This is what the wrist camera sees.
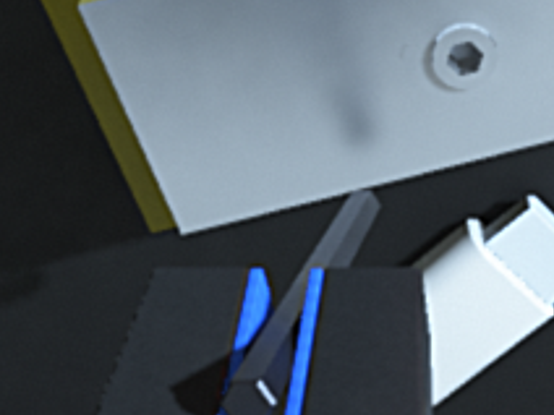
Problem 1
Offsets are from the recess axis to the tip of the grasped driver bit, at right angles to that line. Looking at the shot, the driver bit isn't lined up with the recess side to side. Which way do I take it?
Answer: Right

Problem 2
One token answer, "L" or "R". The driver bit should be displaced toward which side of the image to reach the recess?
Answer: R

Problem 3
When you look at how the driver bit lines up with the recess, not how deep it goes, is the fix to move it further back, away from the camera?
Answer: No

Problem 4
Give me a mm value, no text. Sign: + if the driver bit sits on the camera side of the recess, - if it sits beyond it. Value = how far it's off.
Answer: -14.1

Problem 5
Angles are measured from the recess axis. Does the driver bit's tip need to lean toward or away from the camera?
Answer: It needs to lean toward the camera.

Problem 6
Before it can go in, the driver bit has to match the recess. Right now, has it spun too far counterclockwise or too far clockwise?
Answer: clockwise

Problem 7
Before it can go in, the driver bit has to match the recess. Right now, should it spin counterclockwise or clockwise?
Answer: counterclockwise

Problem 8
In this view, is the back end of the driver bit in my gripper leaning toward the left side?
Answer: Yes
